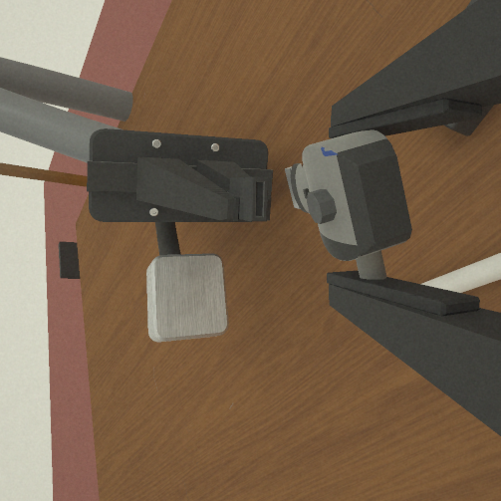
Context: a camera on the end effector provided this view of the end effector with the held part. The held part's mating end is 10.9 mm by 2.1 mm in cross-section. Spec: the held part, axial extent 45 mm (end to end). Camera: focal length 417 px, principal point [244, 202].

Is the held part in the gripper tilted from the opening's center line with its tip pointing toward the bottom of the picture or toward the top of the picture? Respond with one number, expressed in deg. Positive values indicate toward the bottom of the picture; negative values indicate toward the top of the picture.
-3

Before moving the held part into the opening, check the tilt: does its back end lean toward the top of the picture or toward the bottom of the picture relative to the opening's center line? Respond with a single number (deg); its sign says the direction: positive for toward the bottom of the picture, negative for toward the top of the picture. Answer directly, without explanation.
3

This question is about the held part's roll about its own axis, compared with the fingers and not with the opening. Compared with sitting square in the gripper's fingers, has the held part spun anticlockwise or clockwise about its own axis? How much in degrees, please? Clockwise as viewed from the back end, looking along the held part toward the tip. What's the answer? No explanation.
Anticlockwise, 17°

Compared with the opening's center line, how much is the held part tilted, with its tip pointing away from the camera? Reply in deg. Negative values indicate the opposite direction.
7

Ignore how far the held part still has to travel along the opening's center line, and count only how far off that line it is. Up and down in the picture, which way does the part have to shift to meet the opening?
Down

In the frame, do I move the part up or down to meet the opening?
down

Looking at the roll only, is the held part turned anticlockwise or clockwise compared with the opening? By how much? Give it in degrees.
Anticlockwise, 18°
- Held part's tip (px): [292, 187]
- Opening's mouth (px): [259, 199]
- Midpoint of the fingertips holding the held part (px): [342, 205]
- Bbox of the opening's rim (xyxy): [256, 182, 263, 216]
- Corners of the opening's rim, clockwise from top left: [256, 182], [263, 182], [262, 216], [256, 216]
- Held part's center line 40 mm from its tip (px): [370, 197]
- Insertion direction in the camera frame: [-0.35, -0.04, 0.94]
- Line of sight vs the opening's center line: 23°
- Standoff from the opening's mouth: 24.9 mm
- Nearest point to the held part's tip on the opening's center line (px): [295, 201]
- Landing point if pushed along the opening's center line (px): [257, 187]
